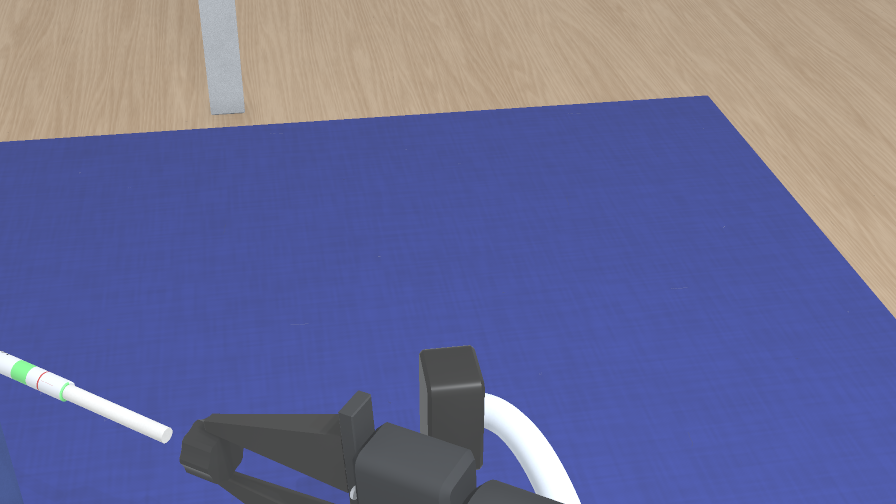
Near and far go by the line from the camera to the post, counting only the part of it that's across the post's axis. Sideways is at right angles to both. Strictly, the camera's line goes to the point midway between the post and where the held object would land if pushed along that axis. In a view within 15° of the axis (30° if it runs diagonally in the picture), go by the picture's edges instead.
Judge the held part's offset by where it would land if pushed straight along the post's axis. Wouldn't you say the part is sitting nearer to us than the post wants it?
Yes
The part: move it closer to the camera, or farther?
Farther
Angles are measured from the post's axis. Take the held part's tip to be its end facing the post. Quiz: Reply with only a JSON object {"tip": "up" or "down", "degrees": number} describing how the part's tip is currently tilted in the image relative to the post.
{"tip": "down", "degrees": 2}
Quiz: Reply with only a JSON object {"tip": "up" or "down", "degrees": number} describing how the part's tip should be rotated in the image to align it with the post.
{"tip": "up", "degrees": 2}
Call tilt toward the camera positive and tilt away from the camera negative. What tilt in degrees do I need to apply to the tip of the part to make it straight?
+4°
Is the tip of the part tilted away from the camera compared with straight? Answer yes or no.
yes
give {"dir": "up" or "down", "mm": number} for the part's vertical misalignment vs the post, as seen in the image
{"dir": "up", "mm": 2}
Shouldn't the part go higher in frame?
No
